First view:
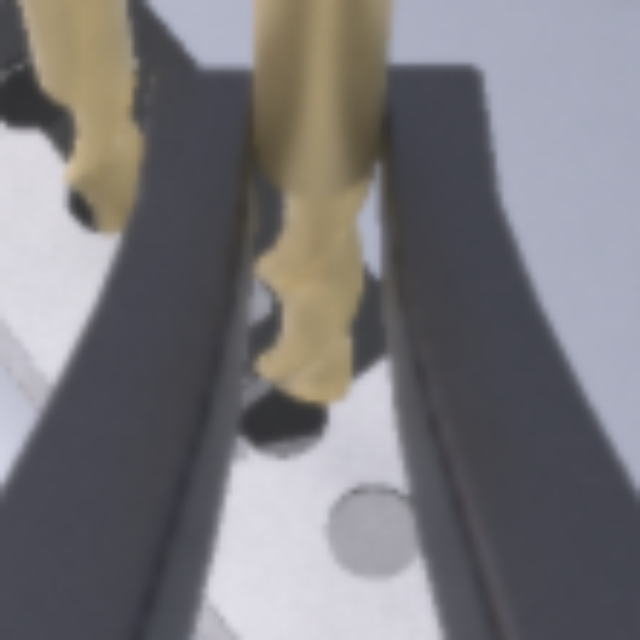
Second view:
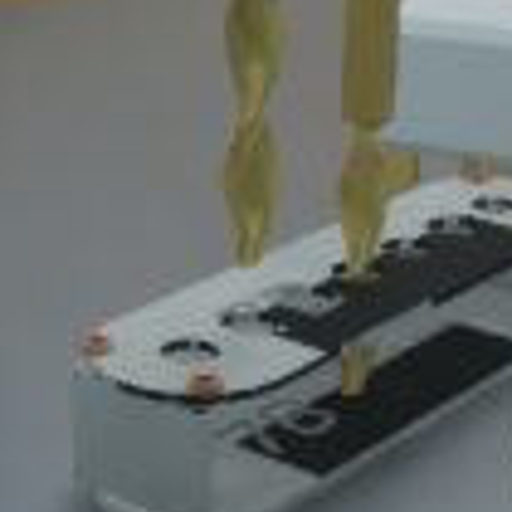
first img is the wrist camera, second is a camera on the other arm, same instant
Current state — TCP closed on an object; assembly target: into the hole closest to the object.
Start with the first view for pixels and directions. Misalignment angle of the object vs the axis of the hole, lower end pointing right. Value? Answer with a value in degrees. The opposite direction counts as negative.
-1
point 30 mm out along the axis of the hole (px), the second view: x=254, y=124
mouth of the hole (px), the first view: x=281, y=412
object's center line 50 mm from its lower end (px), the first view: x=318, y=108
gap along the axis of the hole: 11.2 mm
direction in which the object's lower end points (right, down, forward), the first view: [0.00, 0.45, 0.89]
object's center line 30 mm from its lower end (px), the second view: x=253, y=50
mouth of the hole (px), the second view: x=249, y=322
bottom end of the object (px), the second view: x=249, y=256
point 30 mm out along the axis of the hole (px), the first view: x=278, y=282
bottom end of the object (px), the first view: x=303, y=377
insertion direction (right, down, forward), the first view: [0.02, 0.46, 0.89]

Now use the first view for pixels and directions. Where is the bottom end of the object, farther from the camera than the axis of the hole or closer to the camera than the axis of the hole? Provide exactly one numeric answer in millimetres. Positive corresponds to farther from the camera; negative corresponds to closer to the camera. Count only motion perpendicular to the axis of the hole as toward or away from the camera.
-0.8

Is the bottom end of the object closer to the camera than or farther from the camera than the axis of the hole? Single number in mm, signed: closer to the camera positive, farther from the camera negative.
0.8
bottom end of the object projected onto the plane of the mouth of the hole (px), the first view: x=303, y=421
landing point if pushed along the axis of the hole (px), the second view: x=247, y=327

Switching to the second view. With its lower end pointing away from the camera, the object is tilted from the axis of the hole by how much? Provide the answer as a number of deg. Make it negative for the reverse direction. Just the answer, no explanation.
1
